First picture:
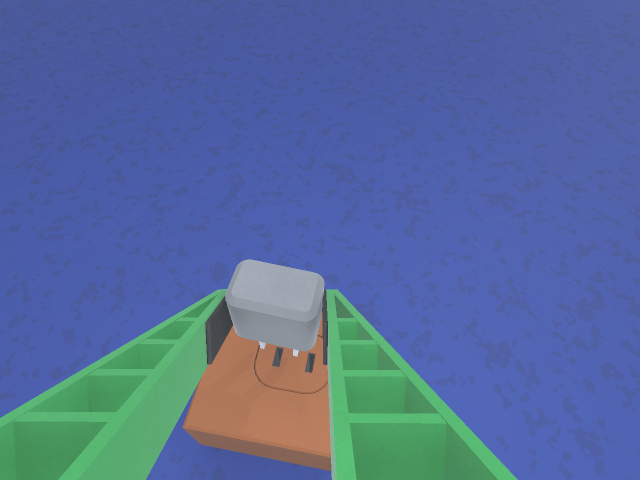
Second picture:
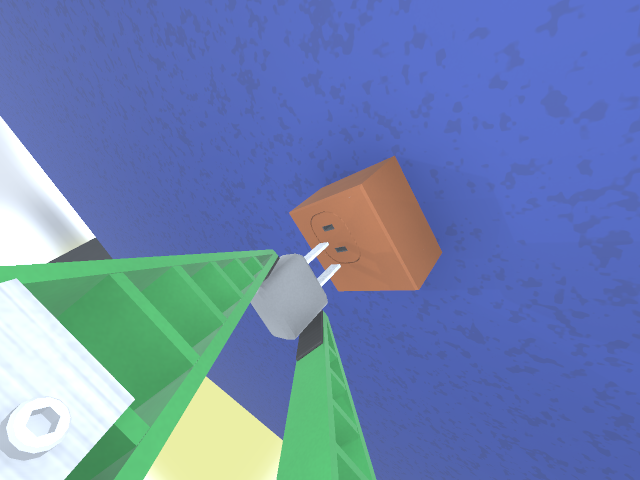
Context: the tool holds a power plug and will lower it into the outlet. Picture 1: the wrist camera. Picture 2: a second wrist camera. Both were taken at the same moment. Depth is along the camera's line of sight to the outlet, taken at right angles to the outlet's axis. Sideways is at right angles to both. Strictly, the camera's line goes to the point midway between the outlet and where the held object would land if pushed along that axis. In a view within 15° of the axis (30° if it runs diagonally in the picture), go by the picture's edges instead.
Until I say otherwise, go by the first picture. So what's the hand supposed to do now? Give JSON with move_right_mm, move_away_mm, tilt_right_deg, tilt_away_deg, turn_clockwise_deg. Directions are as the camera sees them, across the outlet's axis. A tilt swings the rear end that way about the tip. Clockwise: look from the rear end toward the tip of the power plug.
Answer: {"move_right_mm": 4.2, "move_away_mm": -4.5, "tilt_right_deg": -1, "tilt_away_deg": 1, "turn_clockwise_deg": -2}
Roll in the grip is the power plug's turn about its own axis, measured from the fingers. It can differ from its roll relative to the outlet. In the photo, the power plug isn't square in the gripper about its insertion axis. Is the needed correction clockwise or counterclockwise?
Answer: Counterclockwise
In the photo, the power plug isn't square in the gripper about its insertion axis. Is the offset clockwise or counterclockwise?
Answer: Clockwise
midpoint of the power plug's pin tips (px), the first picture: (281, 345)
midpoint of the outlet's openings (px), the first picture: (294, 359)
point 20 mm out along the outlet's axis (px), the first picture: (292, 338)
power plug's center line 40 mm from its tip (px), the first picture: (275, 292)
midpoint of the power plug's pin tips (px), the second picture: (330, 254)
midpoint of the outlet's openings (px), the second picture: (334, 238)
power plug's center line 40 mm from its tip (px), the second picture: (273, 309)
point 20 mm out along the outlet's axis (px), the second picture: (309, 263)
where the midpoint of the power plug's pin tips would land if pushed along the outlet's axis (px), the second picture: (336, 248)
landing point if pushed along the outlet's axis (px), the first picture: (281, 350)
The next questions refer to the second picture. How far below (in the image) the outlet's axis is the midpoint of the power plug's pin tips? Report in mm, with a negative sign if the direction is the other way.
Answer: 4.1
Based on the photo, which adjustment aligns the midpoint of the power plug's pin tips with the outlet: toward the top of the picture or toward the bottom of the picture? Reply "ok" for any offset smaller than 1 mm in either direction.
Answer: up
